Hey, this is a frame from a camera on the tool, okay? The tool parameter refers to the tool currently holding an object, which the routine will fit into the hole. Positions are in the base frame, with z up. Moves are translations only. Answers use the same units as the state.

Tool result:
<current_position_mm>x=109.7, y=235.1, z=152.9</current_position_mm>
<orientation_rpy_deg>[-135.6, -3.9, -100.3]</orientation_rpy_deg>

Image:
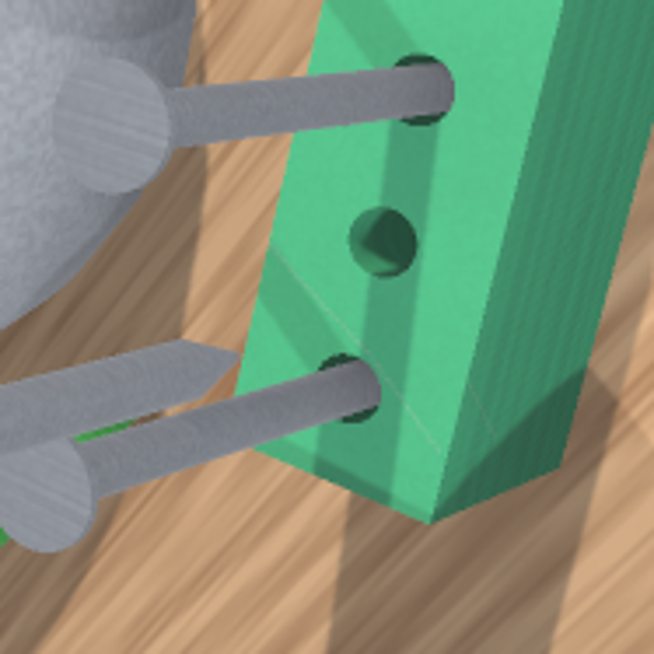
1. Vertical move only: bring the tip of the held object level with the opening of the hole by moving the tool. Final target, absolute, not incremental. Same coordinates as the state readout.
x=109.7, y=235.1, z=111.0
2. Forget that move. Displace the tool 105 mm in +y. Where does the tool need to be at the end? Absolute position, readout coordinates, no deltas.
x=109.7, y=340.1, z=152.9
